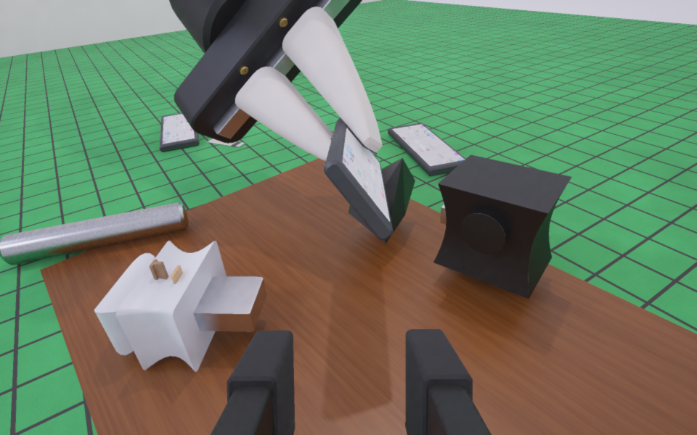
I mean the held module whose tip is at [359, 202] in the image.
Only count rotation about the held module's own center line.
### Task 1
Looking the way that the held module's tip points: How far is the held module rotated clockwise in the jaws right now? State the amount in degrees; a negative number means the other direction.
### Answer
-9

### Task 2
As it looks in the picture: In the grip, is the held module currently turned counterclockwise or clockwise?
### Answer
clockwise

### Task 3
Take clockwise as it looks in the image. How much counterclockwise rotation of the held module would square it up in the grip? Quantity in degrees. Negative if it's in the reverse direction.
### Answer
+9
